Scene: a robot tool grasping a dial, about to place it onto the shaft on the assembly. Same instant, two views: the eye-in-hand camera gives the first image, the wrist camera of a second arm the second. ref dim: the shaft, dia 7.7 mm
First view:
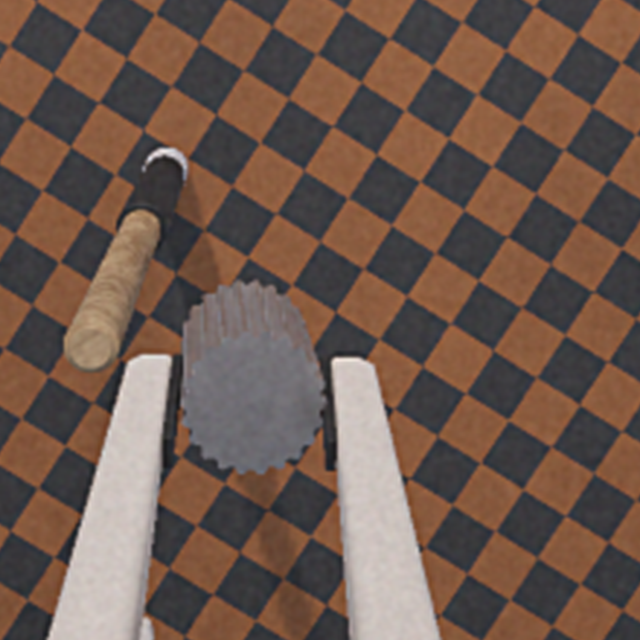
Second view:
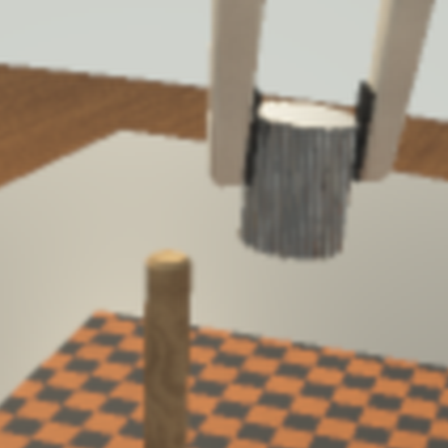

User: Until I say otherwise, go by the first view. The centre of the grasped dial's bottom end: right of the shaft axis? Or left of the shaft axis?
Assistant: right

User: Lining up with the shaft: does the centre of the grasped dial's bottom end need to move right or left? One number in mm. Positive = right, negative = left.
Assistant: -20

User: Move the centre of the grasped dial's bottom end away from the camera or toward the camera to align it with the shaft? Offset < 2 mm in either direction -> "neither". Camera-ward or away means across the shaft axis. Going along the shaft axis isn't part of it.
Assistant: away
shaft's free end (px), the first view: [90, 348]
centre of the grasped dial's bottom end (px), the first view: [244, 342]
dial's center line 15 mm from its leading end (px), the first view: [250, 381]
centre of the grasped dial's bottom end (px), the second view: [290, 242]
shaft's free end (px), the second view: [168, 256]
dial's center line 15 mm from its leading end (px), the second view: [300, 156]
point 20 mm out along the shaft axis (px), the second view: [170, 137]
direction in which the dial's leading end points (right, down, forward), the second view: [-0.07, 0.91, 0.42]
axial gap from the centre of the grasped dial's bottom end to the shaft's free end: 1 mm
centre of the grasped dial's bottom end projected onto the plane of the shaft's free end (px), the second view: [290, 246]
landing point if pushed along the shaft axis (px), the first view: [244, 340]
